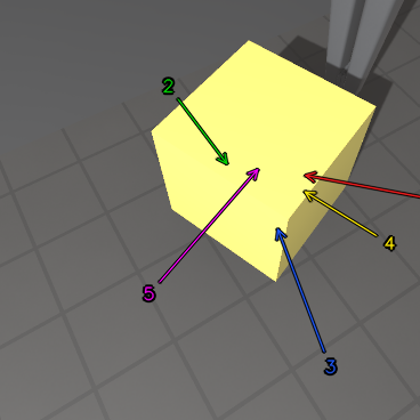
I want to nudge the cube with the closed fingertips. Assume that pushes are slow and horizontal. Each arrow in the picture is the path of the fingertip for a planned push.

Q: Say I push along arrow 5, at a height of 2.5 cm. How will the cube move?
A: It slides along with almost no turn.
